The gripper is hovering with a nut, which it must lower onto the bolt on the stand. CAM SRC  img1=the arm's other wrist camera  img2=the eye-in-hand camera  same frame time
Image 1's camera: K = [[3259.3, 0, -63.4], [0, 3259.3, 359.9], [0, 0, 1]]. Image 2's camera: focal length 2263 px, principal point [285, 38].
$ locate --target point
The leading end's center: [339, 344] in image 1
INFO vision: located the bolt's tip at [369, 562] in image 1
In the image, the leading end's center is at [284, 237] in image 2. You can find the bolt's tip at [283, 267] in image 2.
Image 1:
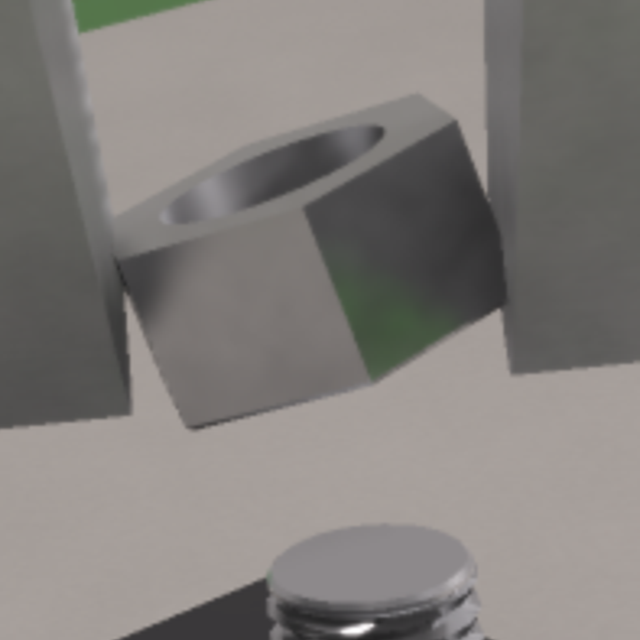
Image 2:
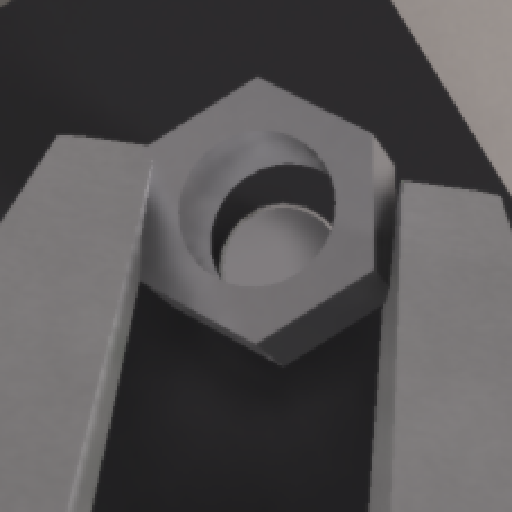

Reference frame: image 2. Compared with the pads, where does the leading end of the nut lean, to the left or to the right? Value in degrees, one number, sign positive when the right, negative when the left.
15
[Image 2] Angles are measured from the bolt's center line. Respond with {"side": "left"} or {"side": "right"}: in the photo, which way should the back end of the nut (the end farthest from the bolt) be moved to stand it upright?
{"side": "right"}
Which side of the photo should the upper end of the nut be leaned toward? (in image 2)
The right.
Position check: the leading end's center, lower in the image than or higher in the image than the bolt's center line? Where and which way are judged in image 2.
Higher
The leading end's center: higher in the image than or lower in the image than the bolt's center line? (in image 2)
Higher
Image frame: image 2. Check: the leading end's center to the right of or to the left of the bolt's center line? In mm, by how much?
0.2 mm left
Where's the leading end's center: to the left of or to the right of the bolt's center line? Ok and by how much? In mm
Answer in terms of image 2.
0.2 mm left
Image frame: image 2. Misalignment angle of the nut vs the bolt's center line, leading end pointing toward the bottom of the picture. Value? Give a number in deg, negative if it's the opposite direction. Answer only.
7
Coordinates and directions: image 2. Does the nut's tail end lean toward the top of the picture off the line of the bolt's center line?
Yes
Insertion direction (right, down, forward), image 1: [0.14, 0.94, 0.32]
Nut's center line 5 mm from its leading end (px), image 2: [268, 220]
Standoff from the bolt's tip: 10.5 mm
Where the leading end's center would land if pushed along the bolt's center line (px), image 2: [281, 255]
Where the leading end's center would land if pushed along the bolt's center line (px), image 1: [361, 555]
